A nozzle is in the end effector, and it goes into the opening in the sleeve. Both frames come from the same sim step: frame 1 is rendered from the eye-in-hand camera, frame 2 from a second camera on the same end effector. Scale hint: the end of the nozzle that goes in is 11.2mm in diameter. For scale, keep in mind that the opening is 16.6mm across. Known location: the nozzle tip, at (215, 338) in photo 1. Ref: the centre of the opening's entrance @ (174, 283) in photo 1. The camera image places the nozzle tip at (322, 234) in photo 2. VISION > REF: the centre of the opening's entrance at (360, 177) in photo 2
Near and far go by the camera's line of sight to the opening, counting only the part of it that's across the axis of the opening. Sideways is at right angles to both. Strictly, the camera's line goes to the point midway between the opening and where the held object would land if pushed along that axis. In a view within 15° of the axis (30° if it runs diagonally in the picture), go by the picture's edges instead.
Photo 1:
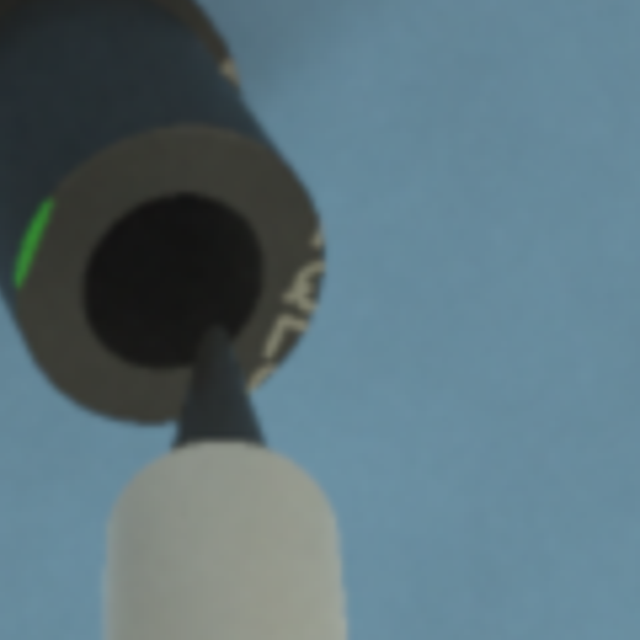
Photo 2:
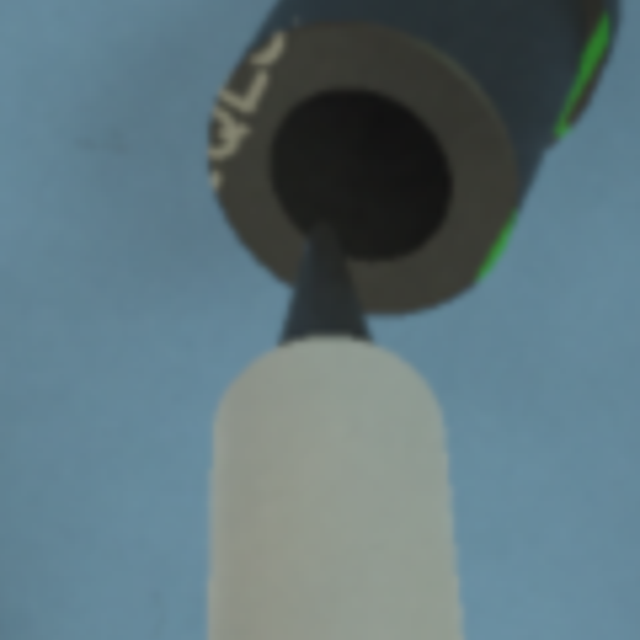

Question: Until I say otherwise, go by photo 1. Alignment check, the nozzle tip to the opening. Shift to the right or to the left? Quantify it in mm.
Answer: Left, 1 mm

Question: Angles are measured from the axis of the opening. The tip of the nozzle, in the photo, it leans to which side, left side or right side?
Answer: right

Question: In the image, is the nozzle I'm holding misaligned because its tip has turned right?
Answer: Yes
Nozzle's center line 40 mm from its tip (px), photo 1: (224, 612)
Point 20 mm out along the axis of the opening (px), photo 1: (243, 396)
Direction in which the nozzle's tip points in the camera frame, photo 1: [-0.04, -0.68, 0.73]
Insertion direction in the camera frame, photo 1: [-0.32, -0.65, 0.69]
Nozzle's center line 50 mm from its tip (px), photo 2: (333, 590)
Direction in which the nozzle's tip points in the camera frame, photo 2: [-0.04, -0.68, 0.73]
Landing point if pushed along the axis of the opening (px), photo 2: (353, 176)
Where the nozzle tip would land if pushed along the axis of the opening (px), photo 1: (181, 282)
